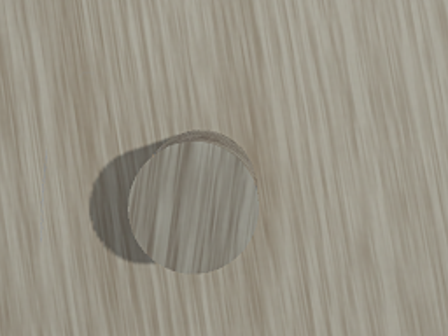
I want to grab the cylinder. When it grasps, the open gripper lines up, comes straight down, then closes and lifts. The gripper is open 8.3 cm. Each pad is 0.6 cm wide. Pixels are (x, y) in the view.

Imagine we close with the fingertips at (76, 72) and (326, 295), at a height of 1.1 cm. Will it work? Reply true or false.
true
